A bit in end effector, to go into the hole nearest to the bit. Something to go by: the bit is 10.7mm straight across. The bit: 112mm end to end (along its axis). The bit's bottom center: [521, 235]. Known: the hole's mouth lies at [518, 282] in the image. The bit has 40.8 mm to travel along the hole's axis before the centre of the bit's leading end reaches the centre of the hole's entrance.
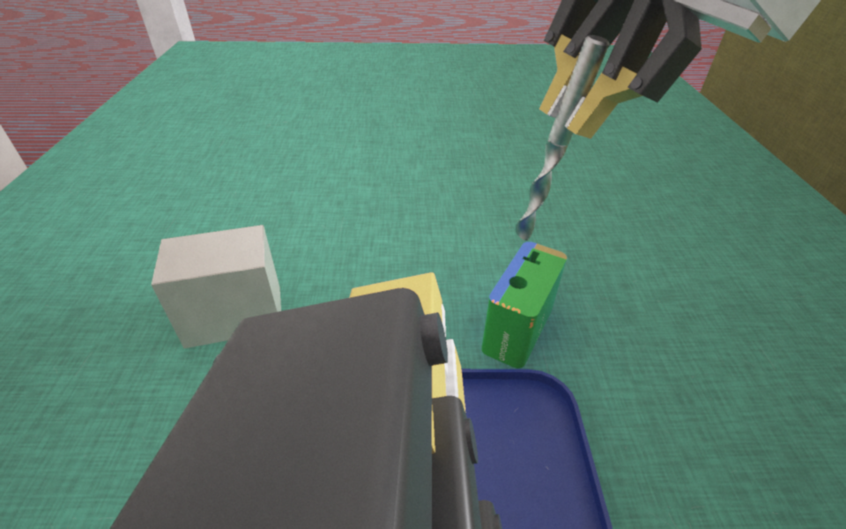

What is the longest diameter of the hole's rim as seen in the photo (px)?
19 px
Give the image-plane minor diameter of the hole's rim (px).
13 px
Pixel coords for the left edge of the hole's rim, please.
[508, 280]
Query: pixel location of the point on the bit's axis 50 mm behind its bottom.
[550, 162]
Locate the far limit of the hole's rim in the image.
[519, 276]
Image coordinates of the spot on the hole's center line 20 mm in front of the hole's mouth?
[522, 259]
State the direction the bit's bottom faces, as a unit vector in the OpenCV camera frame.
[-0.16, 0.73, 0.67]
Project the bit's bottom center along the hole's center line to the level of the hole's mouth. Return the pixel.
[512, 284]
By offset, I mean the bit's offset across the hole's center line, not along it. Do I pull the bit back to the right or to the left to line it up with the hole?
right
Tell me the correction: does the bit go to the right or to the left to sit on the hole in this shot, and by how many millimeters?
To the right, 3.6 millimeters
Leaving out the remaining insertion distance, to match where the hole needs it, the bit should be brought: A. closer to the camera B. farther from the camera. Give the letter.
B
